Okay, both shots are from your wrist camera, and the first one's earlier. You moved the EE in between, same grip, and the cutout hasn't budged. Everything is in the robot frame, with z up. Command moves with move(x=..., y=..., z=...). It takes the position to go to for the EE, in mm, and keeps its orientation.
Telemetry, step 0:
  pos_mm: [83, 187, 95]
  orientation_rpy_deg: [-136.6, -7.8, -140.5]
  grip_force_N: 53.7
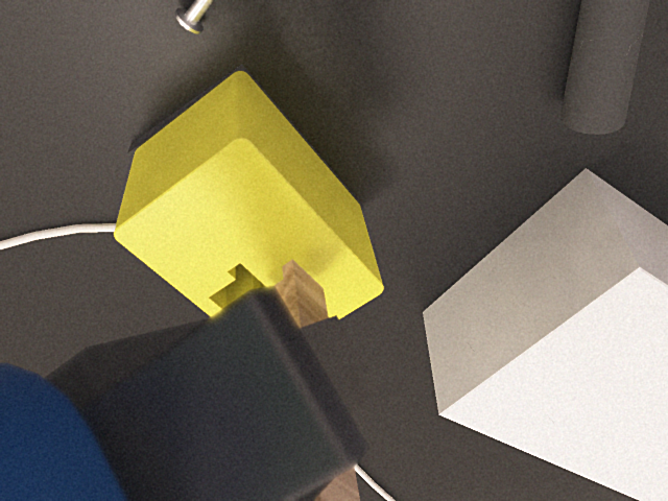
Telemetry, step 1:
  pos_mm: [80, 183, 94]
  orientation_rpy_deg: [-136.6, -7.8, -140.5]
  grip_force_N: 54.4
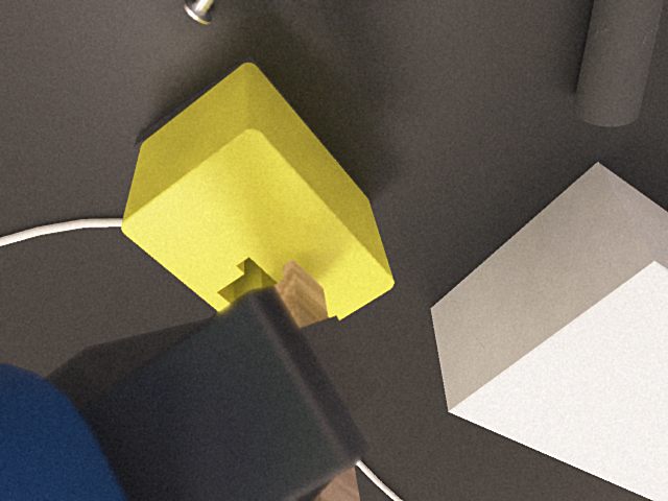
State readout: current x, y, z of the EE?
[80, 183, 94]
